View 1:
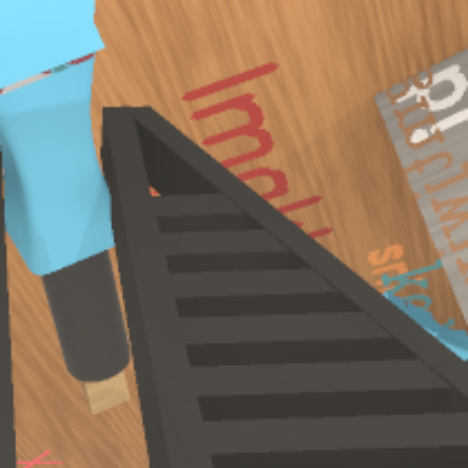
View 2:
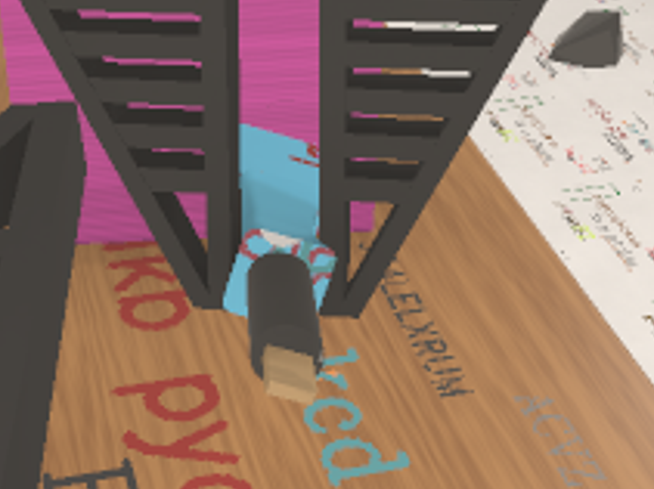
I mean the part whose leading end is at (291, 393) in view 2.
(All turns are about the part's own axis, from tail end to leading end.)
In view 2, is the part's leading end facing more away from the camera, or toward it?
Toward

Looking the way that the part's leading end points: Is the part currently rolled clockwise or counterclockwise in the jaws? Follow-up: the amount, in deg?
Counterclockwise, 18 degrees

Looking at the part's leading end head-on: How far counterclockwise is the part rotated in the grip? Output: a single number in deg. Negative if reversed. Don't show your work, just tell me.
-18

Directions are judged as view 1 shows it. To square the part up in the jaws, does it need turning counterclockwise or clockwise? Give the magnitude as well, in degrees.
Clockwise, 18 degrees

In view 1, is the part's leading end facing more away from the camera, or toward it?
Away

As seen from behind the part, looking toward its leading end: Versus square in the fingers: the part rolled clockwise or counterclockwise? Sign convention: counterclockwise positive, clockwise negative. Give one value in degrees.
18
